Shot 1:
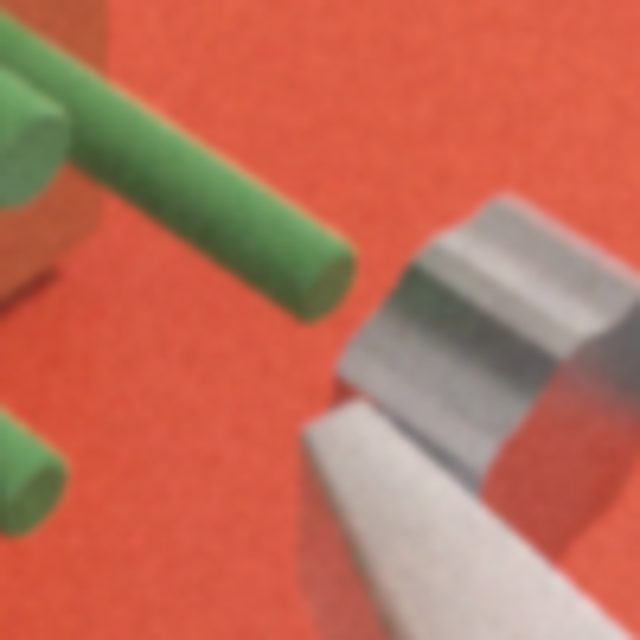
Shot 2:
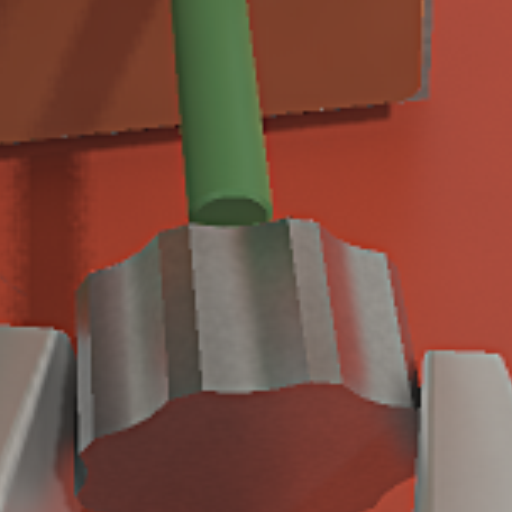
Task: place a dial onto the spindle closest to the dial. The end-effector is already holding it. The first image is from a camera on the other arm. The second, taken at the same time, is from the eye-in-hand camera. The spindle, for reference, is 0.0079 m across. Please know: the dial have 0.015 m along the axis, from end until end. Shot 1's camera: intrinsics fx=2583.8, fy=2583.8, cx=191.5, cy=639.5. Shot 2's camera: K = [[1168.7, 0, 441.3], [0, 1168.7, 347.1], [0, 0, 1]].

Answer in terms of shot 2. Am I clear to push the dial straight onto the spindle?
Yes. It's lined up and straight, so slide it straight on.
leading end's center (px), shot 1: (429, 355)
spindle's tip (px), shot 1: (331, 288)
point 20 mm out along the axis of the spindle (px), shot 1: (517, 414)
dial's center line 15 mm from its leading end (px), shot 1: (574, 452)
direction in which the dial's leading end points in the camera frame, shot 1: [-0.72, -0.56, 0.41]
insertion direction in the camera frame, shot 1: [-0.72, -0.56, 0.41]
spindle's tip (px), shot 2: (231, 219)
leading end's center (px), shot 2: (242, 316)
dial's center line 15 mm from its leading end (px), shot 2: (258, 467)
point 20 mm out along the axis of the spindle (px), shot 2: (251, 407)
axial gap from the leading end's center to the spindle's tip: 10.7 mm
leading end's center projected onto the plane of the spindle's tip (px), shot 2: (231, 220)
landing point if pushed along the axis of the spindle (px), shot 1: (331, 288)
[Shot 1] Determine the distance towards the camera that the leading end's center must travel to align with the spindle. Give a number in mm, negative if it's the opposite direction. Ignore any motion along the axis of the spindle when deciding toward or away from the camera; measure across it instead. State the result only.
0.1
